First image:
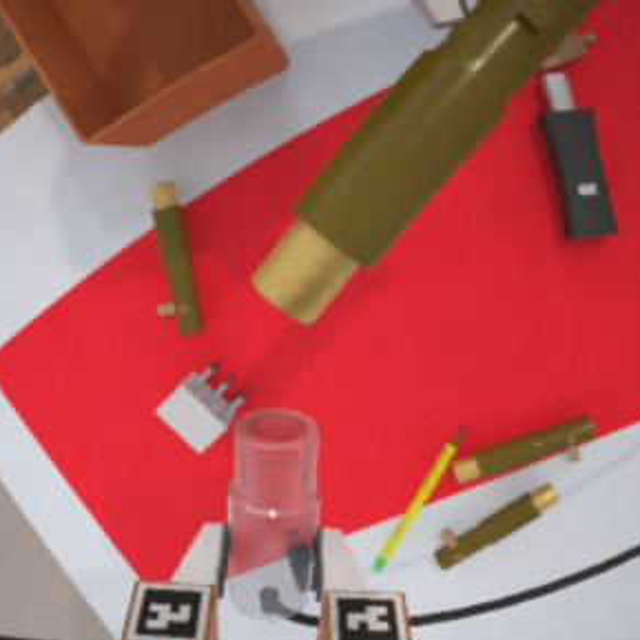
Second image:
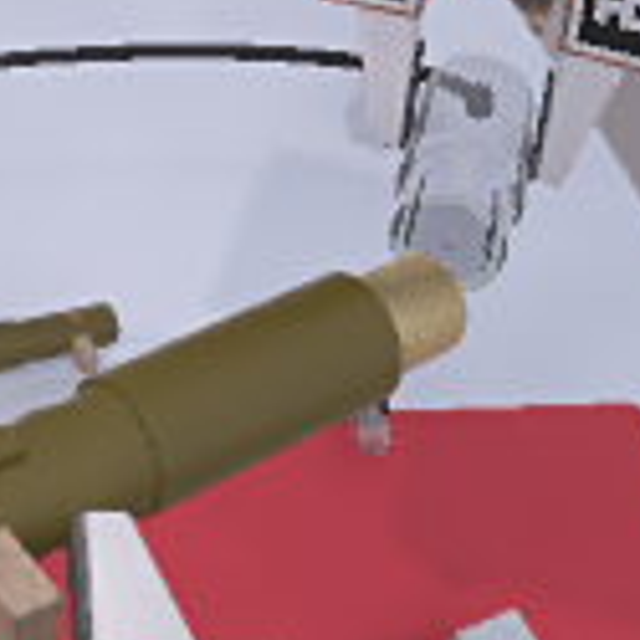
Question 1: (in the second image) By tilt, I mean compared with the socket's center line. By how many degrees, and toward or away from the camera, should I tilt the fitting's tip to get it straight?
3 degrees, away from the camera.

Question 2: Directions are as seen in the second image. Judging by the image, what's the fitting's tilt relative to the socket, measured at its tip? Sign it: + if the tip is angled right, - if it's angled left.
35°

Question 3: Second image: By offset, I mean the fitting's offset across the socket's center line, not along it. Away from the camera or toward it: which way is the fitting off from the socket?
toward
